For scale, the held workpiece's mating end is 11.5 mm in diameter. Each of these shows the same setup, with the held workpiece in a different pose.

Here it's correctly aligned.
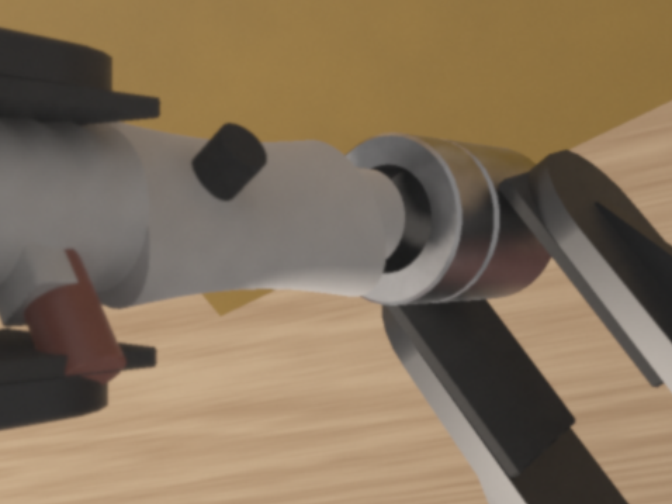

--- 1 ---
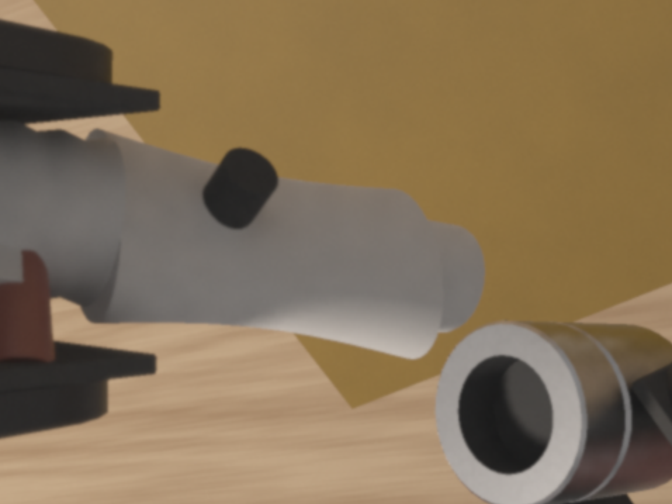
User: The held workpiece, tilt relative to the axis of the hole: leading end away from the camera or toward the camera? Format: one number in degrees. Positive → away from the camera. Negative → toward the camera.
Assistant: -11

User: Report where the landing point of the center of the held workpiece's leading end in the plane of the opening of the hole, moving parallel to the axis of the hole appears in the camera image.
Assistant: (501, 282)

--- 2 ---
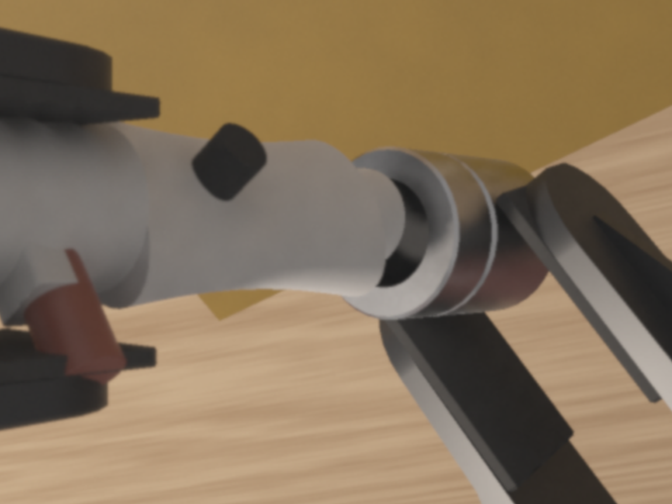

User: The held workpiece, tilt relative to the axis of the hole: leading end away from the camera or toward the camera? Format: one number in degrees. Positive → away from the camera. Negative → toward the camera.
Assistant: 0

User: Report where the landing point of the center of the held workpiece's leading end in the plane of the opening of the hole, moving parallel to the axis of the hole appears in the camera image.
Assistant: (382, 218)

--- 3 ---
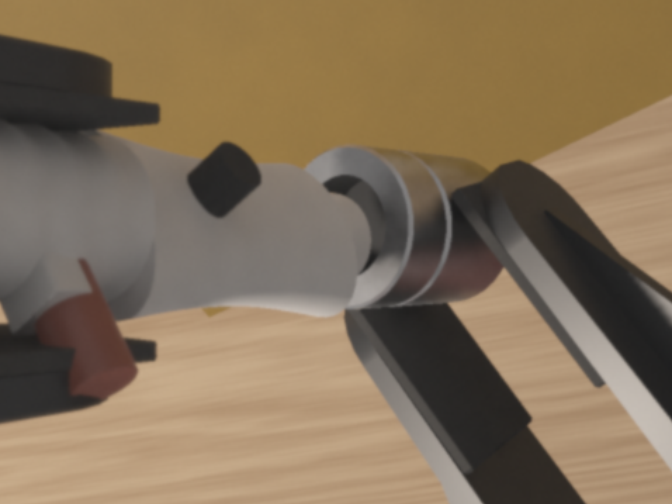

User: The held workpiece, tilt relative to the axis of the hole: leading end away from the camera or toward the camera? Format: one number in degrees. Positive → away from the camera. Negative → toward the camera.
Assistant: 7

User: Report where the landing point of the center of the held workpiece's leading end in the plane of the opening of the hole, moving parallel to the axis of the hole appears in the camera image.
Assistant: (358, 241)

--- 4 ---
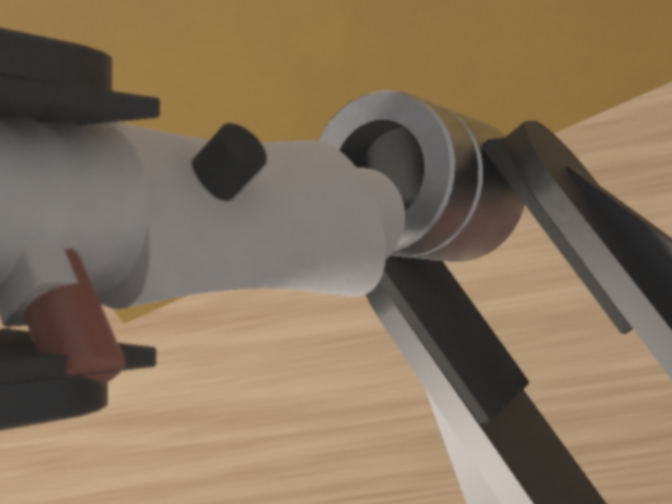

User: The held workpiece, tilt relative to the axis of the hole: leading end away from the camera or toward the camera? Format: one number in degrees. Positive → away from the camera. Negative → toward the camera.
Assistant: -7

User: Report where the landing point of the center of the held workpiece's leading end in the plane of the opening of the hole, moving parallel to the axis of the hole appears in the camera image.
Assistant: (400, 223)

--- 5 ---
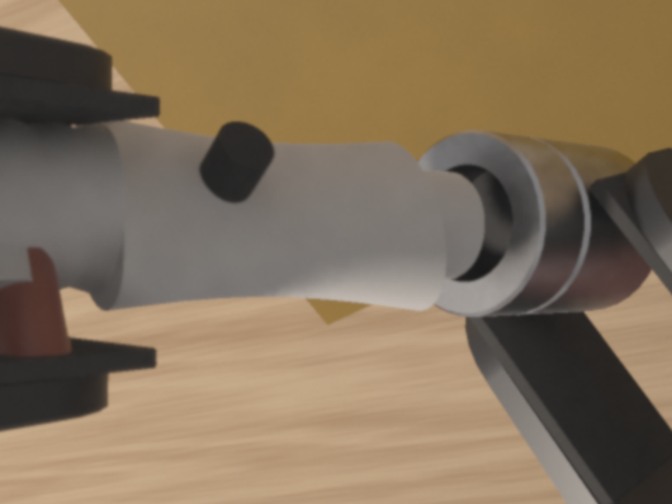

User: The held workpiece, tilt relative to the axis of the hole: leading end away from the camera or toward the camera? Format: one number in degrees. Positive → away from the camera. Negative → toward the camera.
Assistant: -12

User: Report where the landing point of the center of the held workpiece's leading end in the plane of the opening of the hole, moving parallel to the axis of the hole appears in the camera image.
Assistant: (474, 227)

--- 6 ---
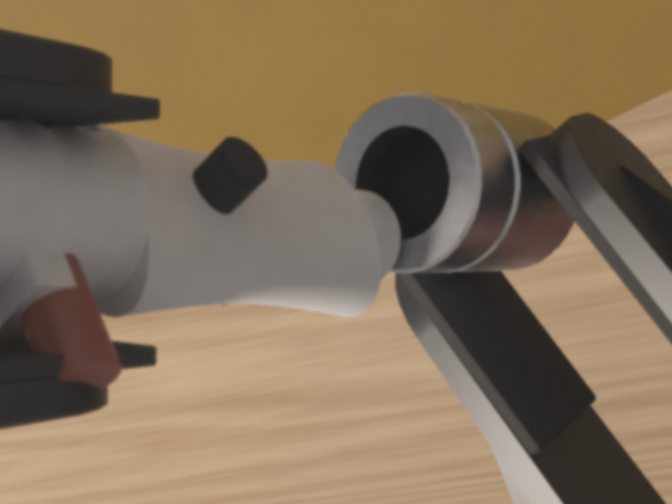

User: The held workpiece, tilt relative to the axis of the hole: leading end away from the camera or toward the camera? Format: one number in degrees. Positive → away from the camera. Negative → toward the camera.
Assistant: 1

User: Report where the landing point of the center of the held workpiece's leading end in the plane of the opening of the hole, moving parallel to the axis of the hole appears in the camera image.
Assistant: (364, 240)
